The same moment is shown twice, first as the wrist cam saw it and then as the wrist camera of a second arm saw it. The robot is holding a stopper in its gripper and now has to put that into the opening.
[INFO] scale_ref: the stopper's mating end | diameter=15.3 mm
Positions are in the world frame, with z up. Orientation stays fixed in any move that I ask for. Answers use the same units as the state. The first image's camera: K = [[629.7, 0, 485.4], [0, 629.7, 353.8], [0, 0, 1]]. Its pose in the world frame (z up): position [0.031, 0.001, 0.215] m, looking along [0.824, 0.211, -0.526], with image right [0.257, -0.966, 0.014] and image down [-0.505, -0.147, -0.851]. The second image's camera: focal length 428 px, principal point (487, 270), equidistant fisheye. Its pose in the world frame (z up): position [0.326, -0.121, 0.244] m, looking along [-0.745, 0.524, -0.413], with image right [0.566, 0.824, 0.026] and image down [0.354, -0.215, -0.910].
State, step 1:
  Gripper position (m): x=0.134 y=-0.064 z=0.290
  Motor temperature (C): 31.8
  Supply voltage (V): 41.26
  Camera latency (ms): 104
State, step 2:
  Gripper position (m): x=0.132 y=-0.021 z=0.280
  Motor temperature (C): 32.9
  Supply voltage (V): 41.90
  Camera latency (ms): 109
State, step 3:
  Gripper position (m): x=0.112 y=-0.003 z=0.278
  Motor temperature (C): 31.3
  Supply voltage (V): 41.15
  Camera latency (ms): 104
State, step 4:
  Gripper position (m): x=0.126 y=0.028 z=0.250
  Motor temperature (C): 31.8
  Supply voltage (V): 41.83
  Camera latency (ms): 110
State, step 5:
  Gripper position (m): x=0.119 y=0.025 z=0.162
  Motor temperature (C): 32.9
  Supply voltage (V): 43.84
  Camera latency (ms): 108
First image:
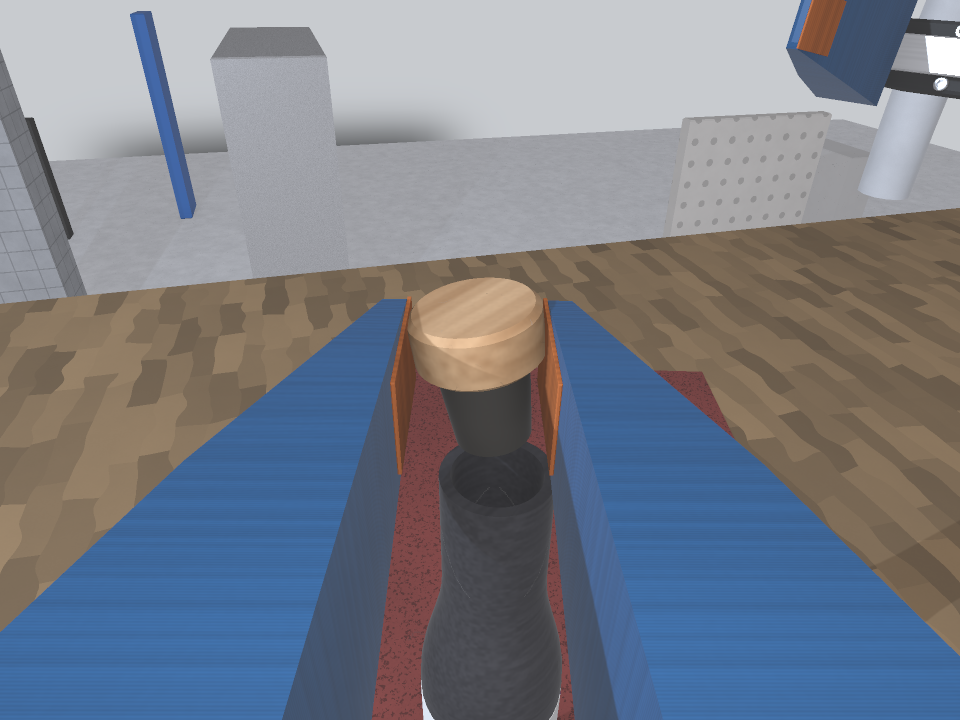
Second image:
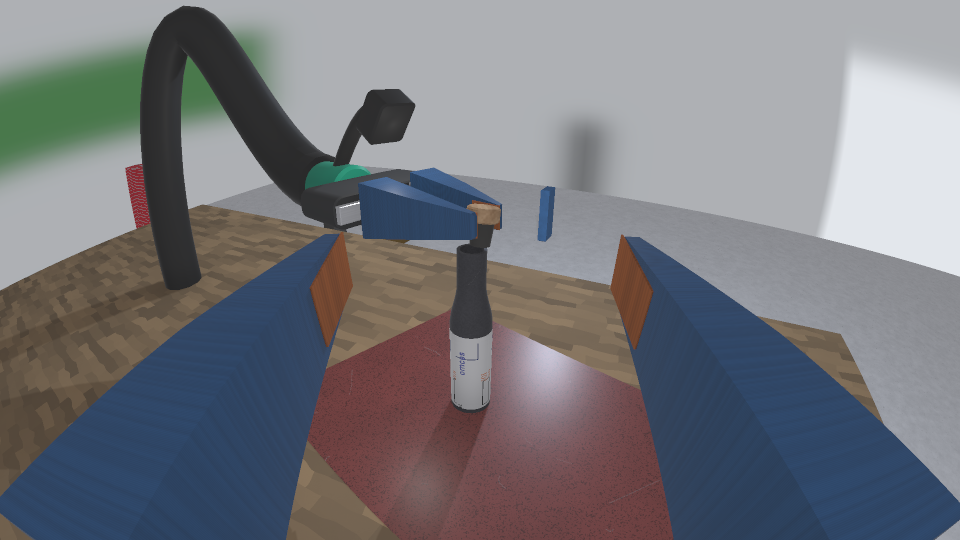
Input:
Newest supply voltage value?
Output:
43.84 V
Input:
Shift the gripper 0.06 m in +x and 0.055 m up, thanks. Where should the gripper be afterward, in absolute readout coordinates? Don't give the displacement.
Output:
x=0.179 y=0.025 z=0.217
